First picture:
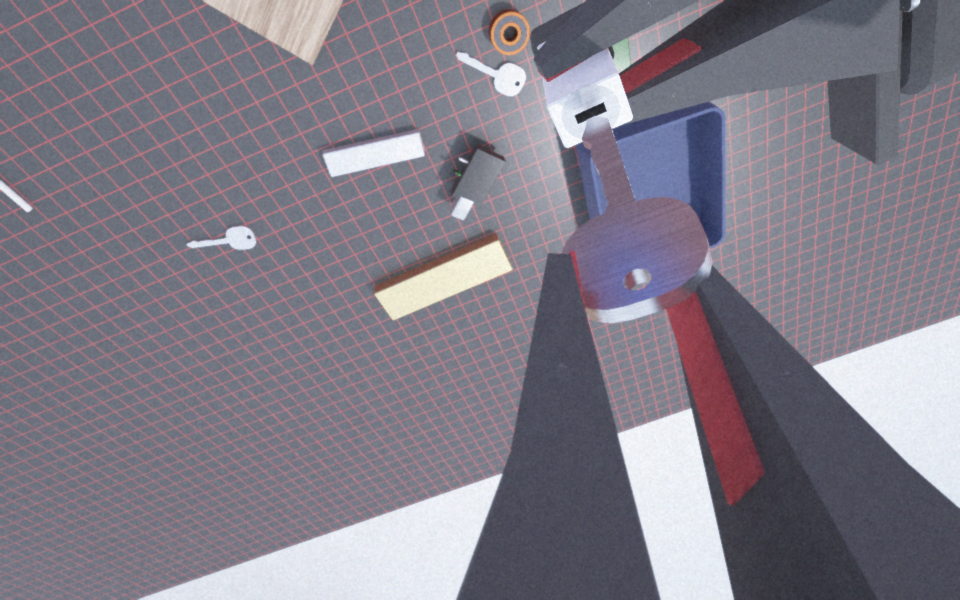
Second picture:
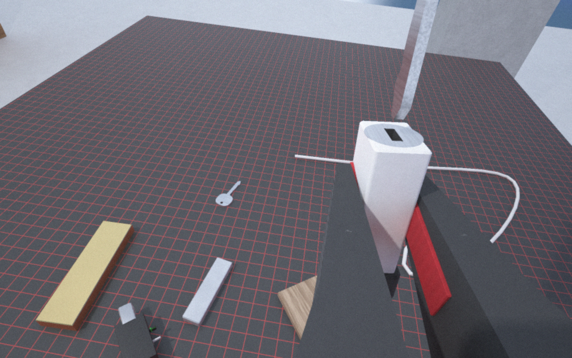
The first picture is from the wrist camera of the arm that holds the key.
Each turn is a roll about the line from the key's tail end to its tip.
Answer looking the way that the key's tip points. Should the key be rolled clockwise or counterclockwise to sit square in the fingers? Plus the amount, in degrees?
clockwise, 30°
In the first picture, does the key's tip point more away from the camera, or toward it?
away
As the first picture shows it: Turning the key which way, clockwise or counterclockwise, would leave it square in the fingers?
clockwise
